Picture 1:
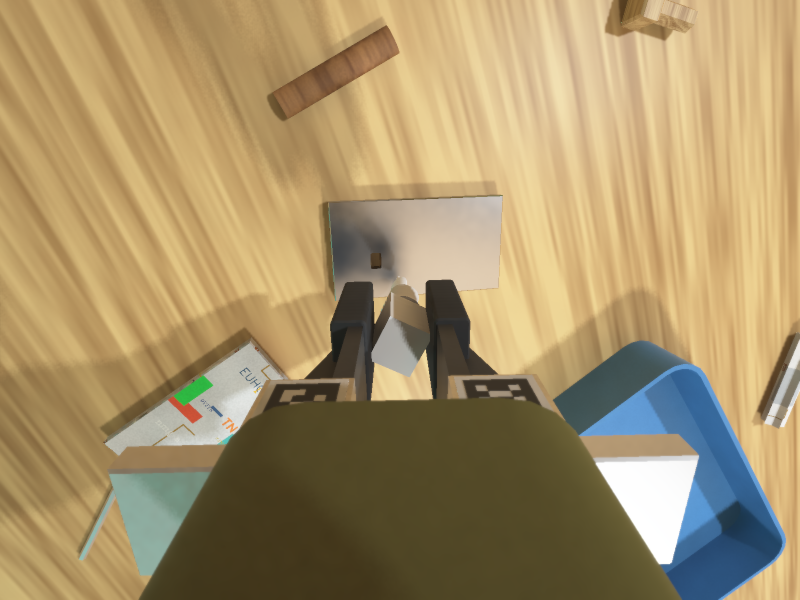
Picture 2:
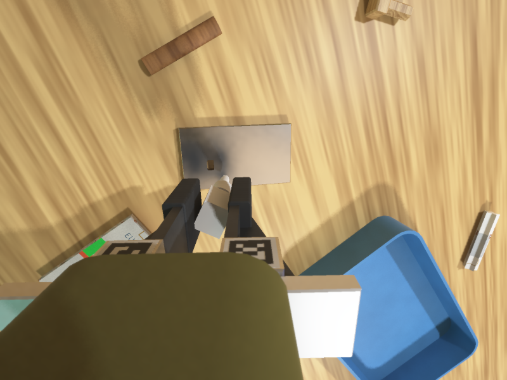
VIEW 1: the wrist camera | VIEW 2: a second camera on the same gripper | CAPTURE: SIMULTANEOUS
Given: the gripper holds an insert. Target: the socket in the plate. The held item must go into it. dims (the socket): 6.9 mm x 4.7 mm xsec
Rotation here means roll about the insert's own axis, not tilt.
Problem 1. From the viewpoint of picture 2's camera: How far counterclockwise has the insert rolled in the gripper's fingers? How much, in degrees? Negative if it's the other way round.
-27
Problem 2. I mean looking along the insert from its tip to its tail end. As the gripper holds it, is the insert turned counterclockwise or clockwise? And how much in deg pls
Counterclockwise, 27°
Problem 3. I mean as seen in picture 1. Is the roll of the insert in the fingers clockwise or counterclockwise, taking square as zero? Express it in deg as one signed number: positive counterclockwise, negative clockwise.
-27
